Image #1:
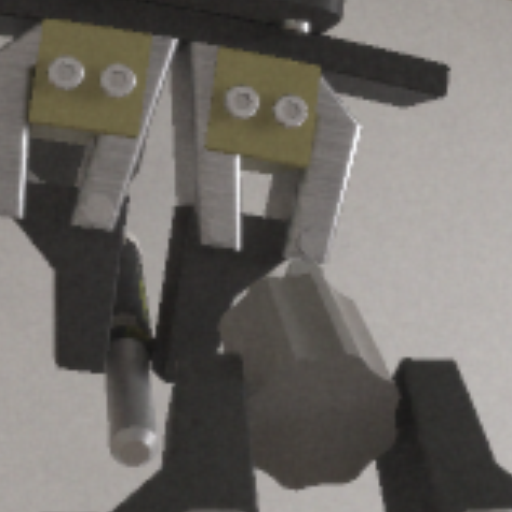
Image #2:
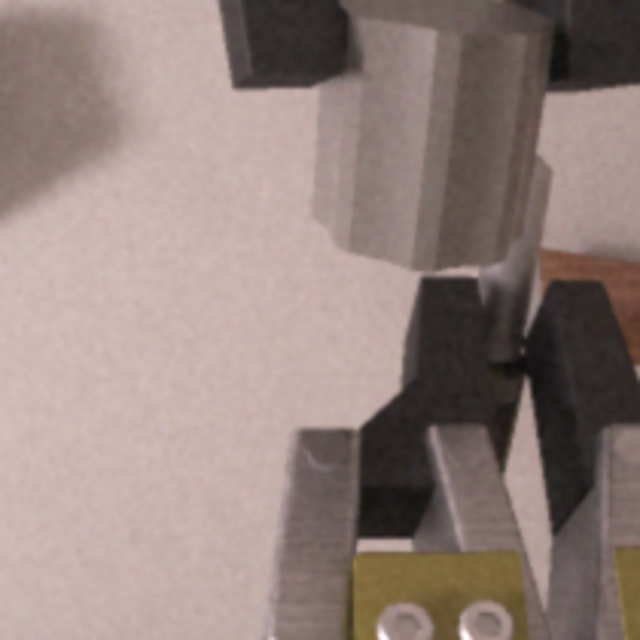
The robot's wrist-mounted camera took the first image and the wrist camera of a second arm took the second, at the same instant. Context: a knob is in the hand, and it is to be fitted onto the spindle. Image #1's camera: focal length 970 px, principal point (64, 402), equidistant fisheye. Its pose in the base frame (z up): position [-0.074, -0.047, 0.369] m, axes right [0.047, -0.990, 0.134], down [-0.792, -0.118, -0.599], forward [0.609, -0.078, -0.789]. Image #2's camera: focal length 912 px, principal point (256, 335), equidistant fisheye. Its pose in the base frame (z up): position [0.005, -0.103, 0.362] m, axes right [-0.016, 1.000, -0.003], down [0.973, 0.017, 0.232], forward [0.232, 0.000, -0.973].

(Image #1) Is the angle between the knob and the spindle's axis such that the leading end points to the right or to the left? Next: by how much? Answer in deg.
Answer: right, 1°
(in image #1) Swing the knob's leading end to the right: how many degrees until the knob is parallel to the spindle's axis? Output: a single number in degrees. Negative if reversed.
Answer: -1
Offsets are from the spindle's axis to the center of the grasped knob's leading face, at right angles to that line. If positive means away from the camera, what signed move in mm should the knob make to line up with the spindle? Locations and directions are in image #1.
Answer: +15 mm
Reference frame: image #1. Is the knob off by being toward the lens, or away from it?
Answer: Toward the lens, 15 mm.
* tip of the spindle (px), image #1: (134, 453)
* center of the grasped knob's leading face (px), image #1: (289, 336)
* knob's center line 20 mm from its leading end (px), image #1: (318, 418)
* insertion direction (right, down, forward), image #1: [0.00, -0.56, 0.83]
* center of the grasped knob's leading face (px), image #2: (417, 224)
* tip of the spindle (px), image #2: (524, 157)
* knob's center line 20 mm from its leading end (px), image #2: (438, 22)
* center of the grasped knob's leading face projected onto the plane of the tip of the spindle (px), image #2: (416, 235)
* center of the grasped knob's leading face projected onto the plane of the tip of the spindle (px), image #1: (287, 331)
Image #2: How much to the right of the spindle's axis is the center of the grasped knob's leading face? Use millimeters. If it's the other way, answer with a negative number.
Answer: -11
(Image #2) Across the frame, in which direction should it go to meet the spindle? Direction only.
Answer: right
